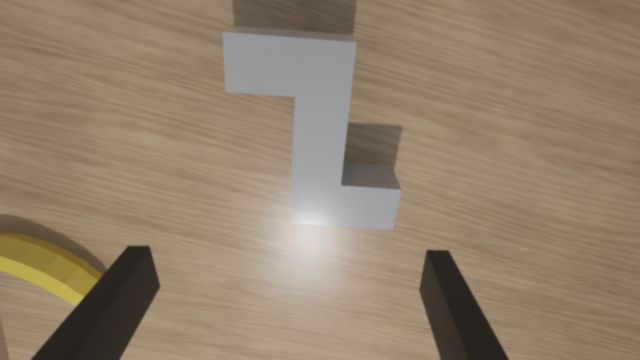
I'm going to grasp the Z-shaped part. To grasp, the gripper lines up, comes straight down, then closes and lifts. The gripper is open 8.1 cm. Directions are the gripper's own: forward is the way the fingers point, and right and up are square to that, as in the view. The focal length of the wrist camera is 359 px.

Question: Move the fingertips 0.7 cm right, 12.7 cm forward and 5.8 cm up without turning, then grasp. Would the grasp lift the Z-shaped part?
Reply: No.
